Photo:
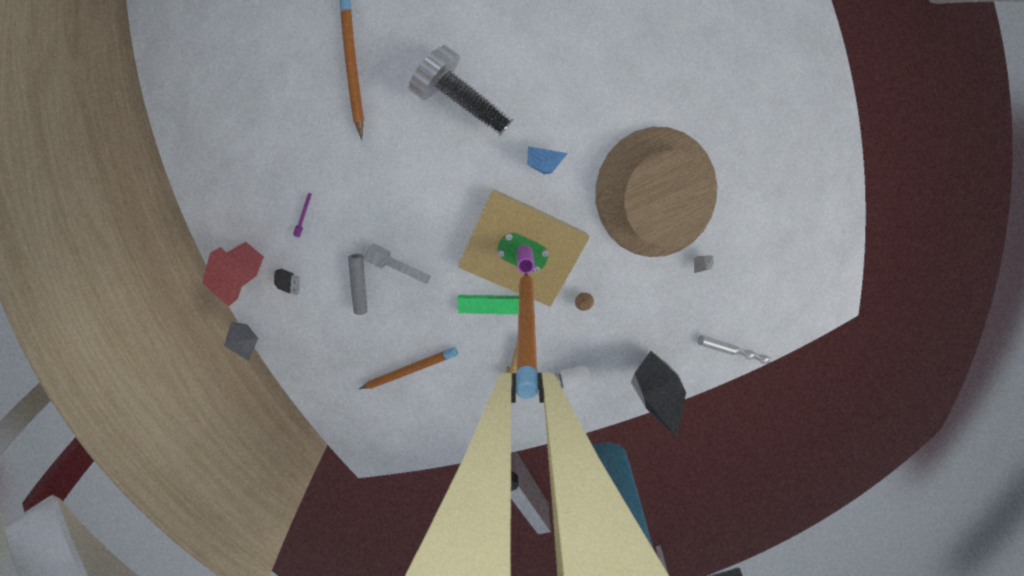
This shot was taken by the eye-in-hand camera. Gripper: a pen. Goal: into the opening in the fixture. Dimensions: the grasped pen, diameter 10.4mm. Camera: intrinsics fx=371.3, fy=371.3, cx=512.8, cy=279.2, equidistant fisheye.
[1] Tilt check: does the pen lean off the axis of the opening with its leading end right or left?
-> right

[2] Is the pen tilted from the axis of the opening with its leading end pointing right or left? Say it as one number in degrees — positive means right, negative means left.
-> 2

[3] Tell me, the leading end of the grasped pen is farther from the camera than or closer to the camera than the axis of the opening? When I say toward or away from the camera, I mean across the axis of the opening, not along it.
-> farther
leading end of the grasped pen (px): (526, 272)
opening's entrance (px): (525, 266)
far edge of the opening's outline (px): (526, 272)
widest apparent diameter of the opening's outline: 14 px
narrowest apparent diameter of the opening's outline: 13 px
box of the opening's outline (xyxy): [519, 259, 532, 272]
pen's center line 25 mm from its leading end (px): (526, 285)
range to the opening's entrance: 30.2 cm
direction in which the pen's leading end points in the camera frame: [0.03, -0.40, 0.92]
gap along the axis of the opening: 7 mm
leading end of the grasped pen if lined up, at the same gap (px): (526, 269)
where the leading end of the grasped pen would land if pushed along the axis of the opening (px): (525, 269)
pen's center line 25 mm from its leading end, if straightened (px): (527, 285)
